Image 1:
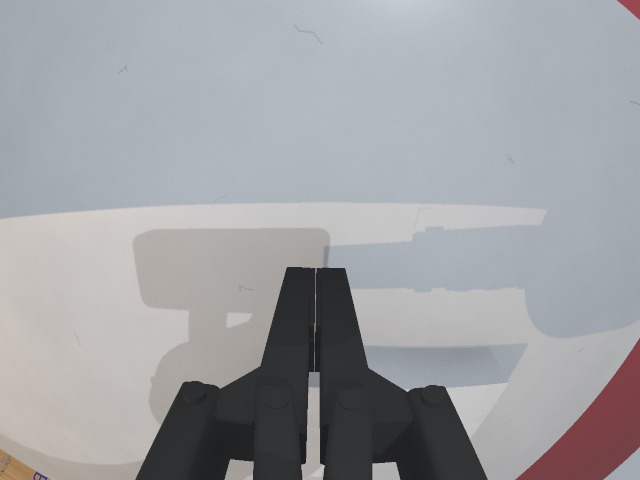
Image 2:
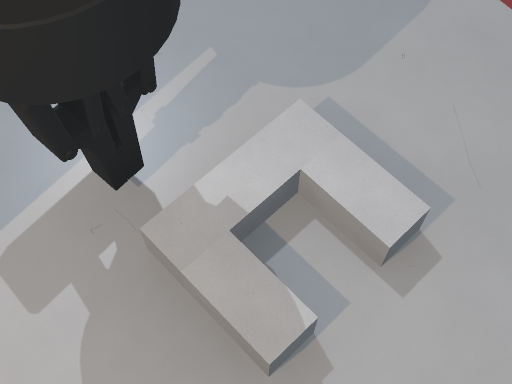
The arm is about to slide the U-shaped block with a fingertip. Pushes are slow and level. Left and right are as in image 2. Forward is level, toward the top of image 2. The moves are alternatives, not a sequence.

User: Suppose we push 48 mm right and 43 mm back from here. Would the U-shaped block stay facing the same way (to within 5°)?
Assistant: No.

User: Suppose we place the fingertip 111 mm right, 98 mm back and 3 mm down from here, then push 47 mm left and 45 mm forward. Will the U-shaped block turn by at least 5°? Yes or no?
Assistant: Yes

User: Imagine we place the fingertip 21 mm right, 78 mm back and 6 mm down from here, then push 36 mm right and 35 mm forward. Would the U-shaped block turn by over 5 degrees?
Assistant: No.

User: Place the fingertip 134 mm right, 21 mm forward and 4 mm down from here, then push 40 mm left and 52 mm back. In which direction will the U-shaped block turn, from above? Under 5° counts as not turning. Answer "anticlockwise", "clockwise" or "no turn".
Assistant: clockwise

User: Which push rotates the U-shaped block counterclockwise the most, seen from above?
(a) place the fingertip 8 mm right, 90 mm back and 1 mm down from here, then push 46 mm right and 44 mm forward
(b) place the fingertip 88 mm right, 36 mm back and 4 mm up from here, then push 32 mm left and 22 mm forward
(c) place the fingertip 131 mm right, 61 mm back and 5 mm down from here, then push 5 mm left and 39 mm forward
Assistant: (c)

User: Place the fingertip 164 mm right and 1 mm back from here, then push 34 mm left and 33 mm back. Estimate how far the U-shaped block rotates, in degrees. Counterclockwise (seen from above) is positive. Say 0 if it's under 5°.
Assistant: -12

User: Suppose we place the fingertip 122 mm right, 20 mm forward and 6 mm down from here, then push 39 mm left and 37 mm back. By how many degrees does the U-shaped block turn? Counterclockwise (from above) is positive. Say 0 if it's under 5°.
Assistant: 0

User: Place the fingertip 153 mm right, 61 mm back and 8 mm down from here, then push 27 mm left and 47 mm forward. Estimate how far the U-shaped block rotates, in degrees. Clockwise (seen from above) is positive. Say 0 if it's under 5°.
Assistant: -19

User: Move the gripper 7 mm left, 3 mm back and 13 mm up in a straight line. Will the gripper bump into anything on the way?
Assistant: No

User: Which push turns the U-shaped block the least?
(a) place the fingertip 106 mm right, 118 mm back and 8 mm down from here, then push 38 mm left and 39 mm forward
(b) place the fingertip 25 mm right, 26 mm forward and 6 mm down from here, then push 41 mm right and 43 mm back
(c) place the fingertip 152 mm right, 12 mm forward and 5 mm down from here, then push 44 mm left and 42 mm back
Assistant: (b)
